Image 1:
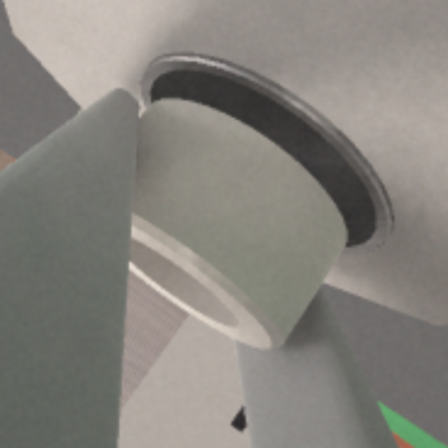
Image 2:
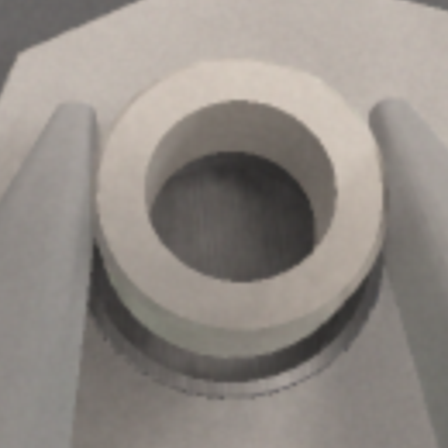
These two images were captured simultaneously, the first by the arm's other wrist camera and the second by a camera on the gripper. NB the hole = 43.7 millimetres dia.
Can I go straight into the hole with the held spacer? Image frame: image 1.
Yes. It's lined up and straight, so slide it straight in.
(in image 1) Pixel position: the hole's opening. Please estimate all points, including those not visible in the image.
[258, 165]
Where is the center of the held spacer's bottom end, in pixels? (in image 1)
[242, 182]
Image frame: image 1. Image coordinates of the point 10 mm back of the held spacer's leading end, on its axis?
[208, 231]
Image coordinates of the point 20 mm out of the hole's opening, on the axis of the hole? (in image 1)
[189, 263]
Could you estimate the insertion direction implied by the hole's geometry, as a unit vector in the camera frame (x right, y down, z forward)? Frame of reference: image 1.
[0.58, -0.79, 0.20]
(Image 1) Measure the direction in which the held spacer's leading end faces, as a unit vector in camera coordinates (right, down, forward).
[0.58, -0.79, 0.20]
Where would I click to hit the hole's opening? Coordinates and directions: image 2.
[231, 242]
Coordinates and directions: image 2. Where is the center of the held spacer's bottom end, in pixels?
[232, 228]
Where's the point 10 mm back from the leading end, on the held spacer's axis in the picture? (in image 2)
[236, 209]
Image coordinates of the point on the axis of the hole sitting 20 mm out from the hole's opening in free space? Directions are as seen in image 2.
[238, 205]
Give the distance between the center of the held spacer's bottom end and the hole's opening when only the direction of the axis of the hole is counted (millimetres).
3.7
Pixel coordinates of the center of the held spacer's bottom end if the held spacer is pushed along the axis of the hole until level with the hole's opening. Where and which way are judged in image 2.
[231, 234]
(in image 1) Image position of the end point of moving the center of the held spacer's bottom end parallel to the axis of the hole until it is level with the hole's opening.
[254, 165]
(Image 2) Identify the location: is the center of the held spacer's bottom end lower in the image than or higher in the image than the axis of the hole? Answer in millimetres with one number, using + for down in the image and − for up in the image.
-1.2
